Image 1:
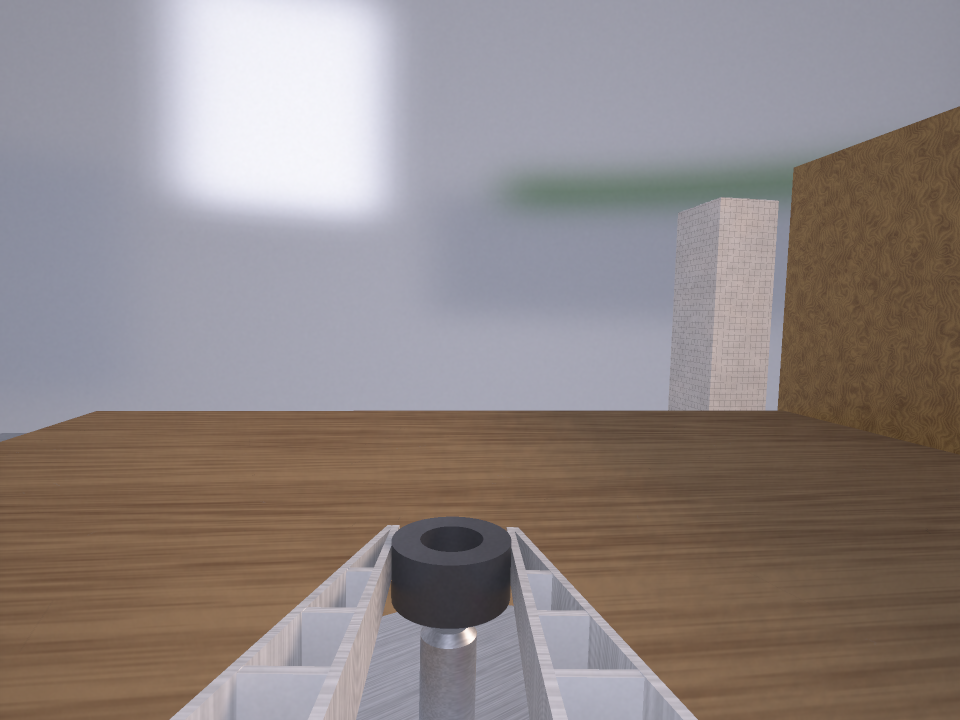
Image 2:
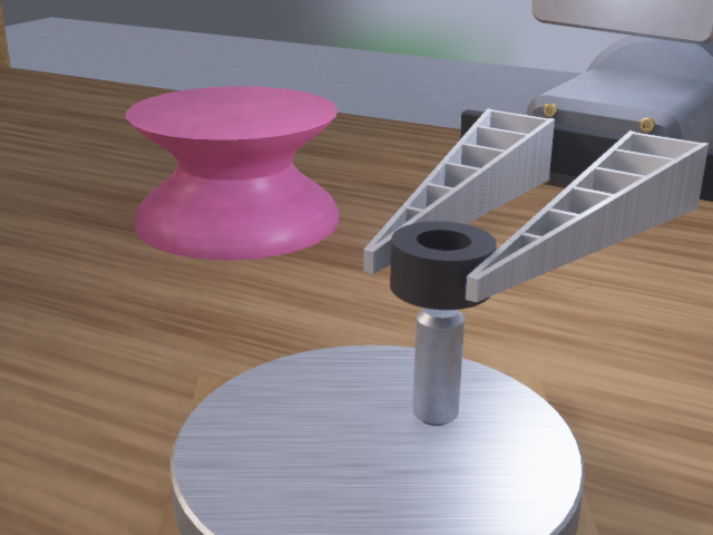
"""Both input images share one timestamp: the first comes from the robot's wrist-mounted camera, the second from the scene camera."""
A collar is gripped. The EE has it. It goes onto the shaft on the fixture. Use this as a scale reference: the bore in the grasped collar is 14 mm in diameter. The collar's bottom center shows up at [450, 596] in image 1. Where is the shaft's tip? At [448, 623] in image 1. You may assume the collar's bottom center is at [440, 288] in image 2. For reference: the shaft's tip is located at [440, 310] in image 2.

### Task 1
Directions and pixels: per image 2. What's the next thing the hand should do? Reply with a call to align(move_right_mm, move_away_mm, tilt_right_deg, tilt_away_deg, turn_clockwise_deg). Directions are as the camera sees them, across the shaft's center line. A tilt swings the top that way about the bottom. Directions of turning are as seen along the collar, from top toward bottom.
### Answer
align(0.3, -0.1, 0, 0, 0)

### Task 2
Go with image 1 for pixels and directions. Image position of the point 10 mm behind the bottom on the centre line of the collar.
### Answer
[451, 553]

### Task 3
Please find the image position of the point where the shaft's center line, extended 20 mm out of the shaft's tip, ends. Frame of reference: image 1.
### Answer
[450, 537]

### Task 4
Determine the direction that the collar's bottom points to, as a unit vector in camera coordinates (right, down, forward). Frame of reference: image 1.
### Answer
[-0.02, 1.00, 0.09]

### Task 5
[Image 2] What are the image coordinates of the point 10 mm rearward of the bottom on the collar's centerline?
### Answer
[443, 252]

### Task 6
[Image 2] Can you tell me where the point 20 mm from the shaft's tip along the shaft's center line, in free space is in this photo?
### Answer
[444, 239]

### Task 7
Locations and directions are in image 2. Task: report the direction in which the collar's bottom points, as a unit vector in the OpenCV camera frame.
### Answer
[-0.02, 0.91, 0.41]

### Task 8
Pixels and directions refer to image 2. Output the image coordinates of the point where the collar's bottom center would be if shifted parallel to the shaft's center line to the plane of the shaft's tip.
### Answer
[439, 310]

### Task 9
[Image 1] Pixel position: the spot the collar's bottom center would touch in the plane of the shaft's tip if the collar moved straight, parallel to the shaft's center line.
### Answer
[450, 623]
